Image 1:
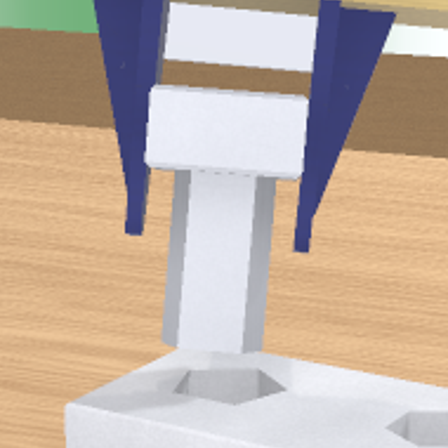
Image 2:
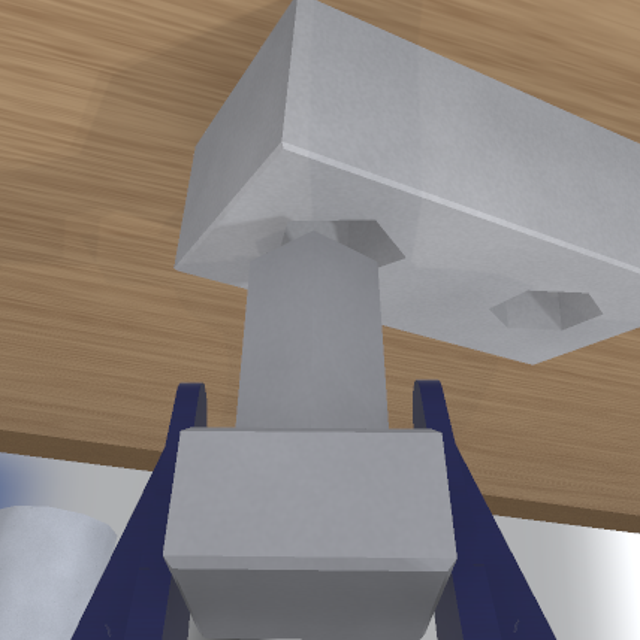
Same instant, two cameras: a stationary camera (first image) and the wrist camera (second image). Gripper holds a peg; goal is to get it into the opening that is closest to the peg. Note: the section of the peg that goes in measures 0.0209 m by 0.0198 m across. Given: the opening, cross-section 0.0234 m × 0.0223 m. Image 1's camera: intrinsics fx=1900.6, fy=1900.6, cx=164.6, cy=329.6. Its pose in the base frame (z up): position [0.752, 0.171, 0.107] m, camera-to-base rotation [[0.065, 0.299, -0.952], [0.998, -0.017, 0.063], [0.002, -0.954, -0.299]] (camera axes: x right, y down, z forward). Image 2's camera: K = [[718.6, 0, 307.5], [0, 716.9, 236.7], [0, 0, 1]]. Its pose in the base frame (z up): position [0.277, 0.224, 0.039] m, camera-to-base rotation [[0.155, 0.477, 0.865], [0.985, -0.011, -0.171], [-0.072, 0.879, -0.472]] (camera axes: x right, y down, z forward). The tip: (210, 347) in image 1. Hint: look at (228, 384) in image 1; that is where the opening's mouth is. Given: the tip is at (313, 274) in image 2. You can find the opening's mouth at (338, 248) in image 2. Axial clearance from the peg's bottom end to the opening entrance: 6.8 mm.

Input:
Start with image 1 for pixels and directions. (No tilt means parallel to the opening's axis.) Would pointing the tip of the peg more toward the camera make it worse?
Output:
Yes

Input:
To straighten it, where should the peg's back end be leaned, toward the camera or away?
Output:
It should be leaned toward the camera.

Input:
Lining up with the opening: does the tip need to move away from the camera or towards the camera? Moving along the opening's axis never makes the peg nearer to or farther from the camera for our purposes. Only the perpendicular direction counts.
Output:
towards

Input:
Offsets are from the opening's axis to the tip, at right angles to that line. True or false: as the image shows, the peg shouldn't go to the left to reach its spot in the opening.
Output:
True

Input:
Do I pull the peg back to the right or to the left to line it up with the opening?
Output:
right

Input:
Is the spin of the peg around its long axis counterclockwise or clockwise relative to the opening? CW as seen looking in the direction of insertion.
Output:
counterclockwise

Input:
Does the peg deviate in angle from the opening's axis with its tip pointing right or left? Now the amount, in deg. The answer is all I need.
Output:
4° left

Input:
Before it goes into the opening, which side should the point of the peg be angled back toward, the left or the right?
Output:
It should be angled back toward the right.
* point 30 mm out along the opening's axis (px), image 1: (230, 241)
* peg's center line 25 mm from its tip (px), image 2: (312, 409)
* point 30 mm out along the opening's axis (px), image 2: (328, 419)
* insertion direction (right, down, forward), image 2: [0.07, -0.88, 0.47]
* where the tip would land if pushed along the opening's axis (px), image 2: (316, 238)
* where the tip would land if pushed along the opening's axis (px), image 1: (210, 379)

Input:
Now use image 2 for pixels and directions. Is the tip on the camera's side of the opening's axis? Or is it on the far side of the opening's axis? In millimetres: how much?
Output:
3 mm to the camera's side
